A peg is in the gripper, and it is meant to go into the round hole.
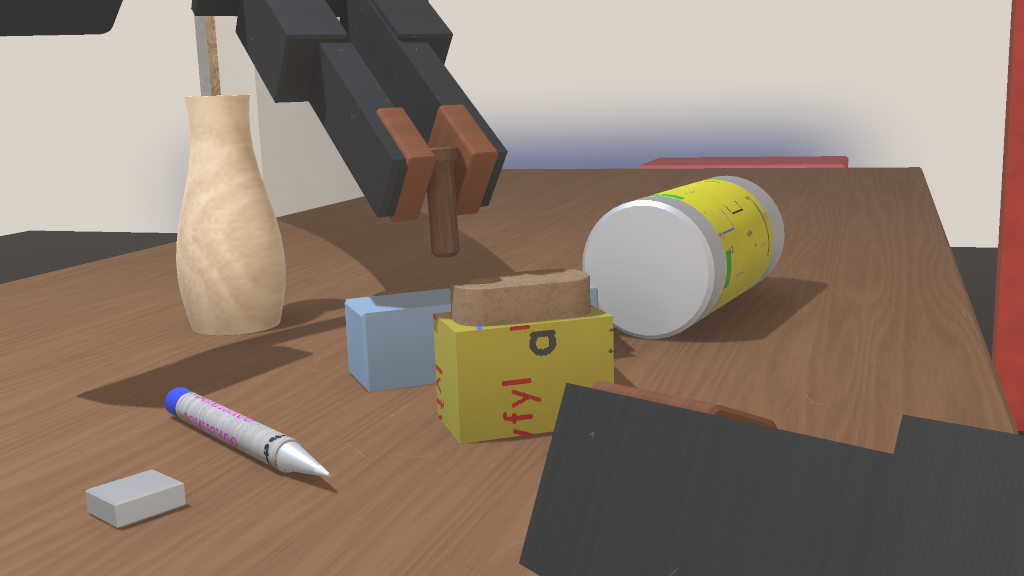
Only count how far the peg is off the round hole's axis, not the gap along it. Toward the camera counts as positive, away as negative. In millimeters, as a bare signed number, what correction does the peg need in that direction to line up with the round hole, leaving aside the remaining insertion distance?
9.1
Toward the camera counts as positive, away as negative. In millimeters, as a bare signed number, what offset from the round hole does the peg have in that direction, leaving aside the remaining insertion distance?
-9.1
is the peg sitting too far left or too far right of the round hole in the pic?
too far left
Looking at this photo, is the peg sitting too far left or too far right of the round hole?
It's sitting too far left.
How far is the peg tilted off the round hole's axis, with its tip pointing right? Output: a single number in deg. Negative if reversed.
+2
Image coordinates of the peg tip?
(445, 256)
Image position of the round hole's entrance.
(484, 280)
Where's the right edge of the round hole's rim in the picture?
(500, 280)
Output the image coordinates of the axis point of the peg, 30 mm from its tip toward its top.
(438, 163)
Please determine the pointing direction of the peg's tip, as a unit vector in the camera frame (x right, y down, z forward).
[0.07, 0.99, 0.15]
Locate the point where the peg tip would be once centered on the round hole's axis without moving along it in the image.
(483, 259)
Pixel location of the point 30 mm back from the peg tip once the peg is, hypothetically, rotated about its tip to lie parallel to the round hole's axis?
(441, 164)
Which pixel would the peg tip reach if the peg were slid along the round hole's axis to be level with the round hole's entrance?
(446, 277)
